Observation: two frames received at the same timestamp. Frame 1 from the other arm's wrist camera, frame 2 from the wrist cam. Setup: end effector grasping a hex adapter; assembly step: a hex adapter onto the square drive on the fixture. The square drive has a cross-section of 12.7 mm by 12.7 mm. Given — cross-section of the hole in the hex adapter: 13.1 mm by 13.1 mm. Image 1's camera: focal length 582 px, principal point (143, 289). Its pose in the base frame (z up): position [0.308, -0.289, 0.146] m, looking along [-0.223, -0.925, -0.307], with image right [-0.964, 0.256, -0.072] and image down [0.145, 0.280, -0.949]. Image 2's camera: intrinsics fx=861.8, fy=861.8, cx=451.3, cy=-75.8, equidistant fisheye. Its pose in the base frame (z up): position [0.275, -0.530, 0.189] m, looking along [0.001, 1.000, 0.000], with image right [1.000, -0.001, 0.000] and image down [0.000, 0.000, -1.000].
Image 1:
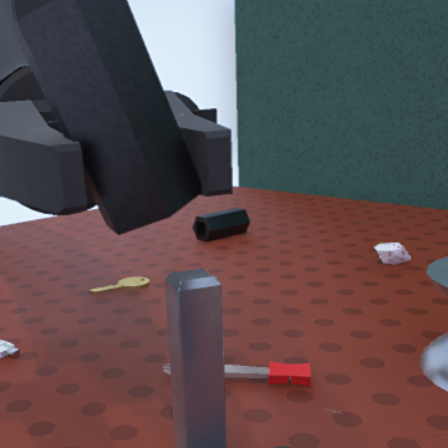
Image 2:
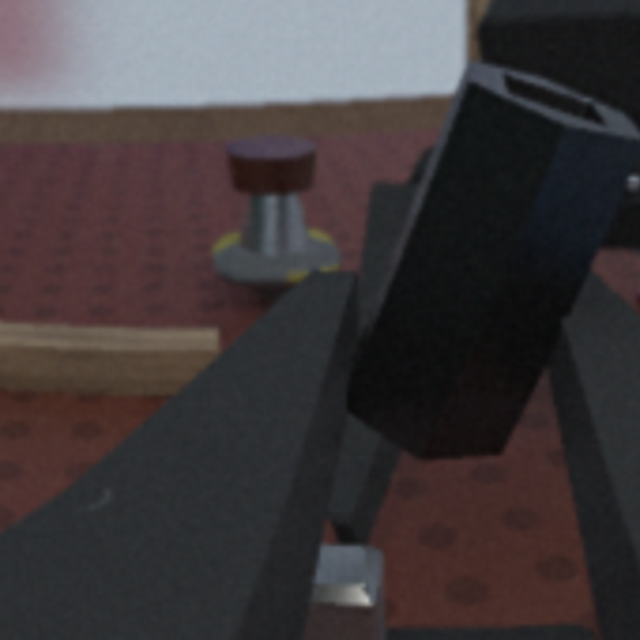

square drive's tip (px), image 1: (192, 274)
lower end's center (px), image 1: (154, 209)
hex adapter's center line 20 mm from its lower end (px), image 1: (119, 131)
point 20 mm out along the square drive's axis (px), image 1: (188, 201)
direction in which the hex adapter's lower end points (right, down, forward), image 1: [0.40, 0.85, 0.34]
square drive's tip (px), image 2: (332, 564)
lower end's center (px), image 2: (423, 408)
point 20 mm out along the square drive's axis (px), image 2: (323, 456)
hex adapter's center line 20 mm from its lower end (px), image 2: (473, 293)
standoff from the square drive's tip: 21.1 mm
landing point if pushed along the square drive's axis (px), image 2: (424, 519)
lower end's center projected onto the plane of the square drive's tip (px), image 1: (159, 293)
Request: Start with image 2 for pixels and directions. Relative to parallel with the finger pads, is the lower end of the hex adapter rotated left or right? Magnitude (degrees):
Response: left, 20°
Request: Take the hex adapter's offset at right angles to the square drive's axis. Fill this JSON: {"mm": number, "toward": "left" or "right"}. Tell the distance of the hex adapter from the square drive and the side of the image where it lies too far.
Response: {"mm": 13.6, "toward": "right"}
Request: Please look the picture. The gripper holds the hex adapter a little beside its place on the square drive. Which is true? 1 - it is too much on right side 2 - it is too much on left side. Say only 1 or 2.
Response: 1
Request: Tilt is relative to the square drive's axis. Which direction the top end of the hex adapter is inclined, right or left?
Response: It is inclined to the right.
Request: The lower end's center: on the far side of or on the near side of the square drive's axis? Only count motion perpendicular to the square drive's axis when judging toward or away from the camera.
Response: far side
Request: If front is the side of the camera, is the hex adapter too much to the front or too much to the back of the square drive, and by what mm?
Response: Too much to the back, 10.0 mm.
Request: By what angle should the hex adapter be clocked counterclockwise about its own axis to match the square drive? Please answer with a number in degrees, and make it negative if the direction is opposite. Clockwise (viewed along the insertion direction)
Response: 0
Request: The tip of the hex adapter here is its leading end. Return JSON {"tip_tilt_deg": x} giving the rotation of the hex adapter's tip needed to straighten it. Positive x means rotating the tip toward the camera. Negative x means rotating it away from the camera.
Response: {"tip_tilt_deg": 3}
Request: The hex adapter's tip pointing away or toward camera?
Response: away
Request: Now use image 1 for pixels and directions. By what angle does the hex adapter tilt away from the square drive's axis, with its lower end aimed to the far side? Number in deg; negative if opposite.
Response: 5
